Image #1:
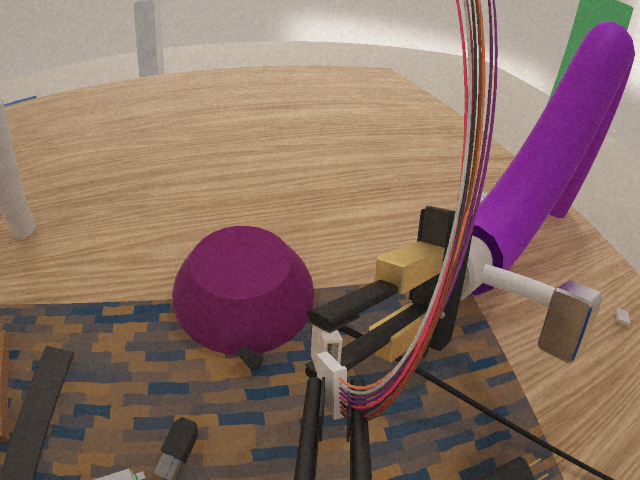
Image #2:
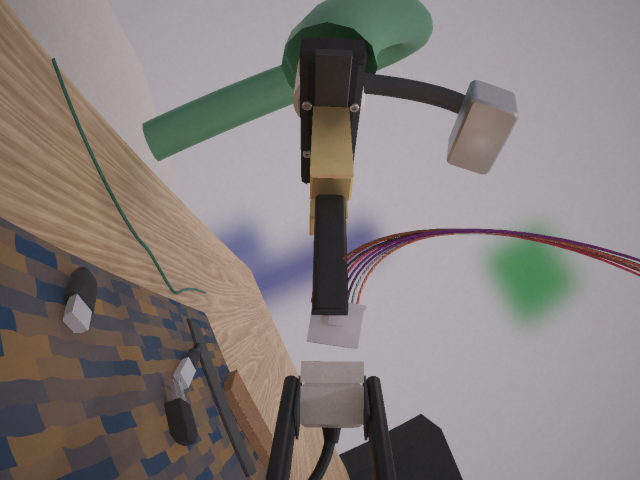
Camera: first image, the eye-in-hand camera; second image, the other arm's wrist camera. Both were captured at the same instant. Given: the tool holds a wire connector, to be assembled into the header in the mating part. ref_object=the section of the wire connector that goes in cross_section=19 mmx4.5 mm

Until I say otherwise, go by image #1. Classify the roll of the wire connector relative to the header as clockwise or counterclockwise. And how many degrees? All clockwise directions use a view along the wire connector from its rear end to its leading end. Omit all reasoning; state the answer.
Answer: 3° counterclockwise
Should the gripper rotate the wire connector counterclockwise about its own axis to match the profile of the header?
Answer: no
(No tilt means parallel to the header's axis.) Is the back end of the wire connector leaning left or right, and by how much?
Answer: Right, 12°
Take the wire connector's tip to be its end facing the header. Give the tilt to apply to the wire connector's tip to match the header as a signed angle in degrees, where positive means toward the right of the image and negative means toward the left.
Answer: +12°
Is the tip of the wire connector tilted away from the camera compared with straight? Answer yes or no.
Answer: yes
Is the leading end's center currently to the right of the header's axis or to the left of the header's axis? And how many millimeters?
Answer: 5 mm left
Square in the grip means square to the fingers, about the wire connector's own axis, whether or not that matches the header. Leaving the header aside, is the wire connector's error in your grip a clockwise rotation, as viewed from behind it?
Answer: No
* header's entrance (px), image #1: (331,363)
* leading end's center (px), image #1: (322,374)
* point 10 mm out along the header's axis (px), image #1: (337,378)
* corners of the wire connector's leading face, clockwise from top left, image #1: (315,353), (327,351), (328,392), (317,395)
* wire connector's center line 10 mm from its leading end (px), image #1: (332,386)
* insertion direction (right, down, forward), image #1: [-0.20, -0.28, 0.94]
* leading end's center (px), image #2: (331,344)
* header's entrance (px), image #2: (332,361)
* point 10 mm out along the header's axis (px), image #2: (332,333)
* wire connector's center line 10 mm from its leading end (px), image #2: (336,318)
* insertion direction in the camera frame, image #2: [-0.01, 0.95, -0.32]
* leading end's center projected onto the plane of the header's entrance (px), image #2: (331,361)
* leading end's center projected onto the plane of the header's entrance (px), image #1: (319,364)
